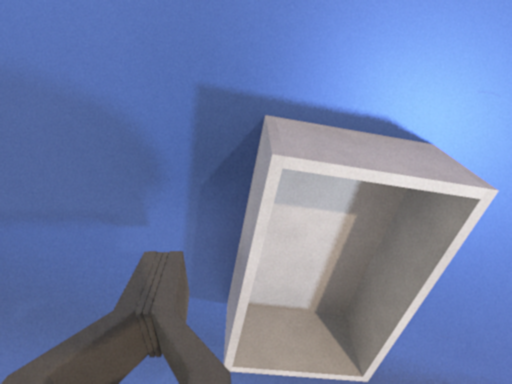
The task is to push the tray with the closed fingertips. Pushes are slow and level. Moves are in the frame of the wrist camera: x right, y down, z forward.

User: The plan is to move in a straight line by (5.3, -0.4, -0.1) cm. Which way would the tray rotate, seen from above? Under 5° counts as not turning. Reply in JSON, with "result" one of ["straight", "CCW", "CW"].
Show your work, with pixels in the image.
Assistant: The push goes from (167, 273) to (301, 264).
In the image, it goes mostly right.
The center of mass is at (320, 256). Projected to the push's height, it's at (330, 290).
The push's line passes above the center of mass.
Pushing right, above the center of mass, turns it clockwise.
Answer: {"result": "CW"}
